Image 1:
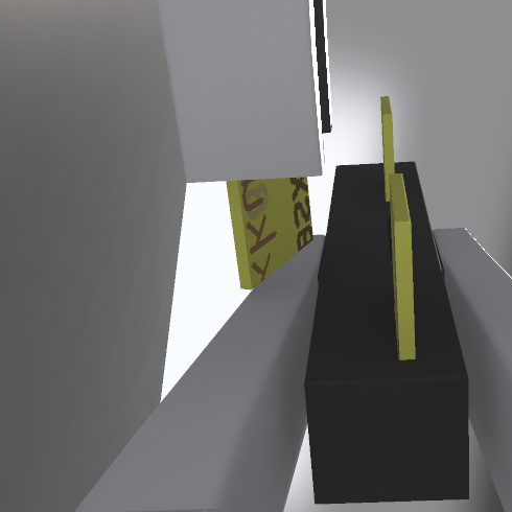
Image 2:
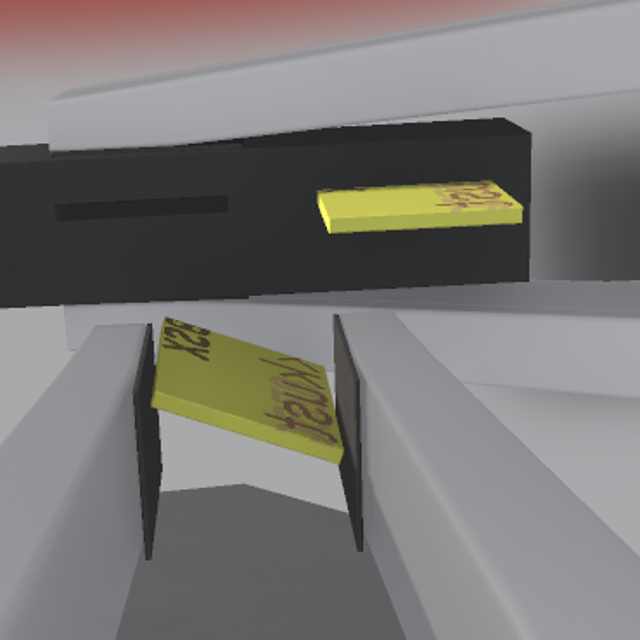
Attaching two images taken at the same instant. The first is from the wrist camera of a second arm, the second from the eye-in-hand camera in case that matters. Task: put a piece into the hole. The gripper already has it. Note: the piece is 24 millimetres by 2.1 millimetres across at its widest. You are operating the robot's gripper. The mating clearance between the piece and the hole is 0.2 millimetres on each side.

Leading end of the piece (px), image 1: (279, 263)
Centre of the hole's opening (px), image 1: (394, 238)
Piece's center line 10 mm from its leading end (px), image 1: (273, 209)
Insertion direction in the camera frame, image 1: [0.06, 0.94, 0.34]
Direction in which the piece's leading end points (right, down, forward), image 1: [0.08, 0.93, 0.35]
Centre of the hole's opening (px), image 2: (141, 208)
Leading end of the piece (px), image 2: (242, 347)
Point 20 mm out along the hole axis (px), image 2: (131, 237)
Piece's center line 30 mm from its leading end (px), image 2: (247, 422)
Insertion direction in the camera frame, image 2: [0.03, -0.29, 0.96]
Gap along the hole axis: 0.0010 m
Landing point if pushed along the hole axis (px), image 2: (242, 345)
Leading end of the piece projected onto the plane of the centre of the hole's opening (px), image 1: (280, 268)
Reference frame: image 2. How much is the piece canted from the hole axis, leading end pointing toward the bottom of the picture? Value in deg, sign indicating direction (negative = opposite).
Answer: -1.1
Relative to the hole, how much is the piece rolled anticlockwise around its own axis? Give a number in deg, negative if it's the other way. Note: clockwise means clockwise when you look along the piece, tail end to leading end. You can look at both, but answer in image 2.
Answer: -21.2
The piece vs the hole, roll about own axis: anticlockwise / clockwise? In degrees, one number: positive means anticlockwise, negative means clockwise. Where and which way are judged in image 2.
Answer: -21.2
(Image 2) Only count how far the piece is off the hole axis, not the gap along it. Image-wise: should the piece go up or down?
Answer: Up
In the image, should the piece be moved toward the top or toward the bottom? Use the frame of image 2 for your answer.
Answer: Top
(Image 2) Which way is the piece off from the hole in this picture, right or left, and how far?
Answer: Right, 14.4 mm
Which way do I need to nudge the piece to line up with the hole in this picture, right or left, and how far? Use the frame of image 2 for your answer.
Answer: Left, 14.4 mm
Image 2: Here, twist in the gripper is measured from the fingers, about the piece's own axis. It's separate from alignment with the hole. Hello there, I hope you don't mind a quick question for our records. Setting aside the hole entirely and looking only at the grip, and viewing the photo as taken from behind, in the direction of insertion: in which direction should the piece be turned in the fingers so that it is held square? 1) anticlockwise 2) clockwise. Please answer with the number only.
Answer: 1
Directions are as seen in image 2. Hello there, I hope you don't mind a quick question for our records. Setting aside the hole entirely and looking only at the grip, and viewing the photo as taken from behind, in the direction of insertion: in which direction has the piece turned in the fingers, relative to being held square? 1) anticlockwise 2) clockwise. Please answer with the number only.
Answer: 2
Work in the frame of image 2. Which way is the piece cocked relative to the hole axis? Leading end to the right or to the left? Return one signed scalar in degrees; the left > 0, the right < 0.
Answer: 0.4
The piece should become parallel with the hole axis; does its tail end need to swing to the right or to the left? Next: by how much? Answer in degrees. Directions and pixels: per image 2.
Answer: Left, 0.4°
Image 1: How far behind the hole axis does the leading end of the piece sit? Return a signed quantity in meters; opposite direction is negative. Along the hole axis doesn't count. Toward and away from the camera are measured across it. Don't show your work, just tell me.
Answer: -0.0120
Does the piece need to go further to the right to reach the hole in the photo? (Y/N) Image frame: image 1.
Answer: Y
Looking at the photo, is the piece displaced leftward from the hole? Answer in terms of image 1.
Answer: Yes
